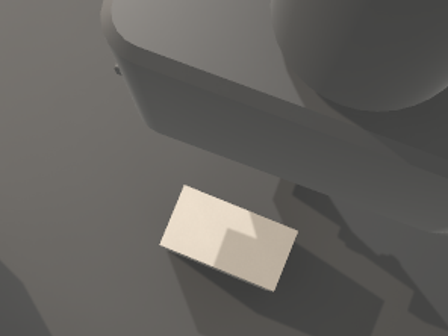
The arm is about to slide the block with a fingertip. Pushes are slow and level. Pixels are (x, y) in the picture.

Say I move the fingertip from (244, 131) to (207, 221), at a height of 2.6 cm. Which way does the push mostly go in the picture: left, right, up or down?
down

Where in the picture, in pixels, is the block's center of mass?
(228, 240)

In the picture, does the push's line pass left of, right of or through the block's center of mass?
Left of it

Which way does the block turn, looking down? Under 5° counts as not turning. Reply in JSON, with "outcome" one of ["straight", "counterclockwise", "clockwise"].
{"outcome": "counterclockwise"}
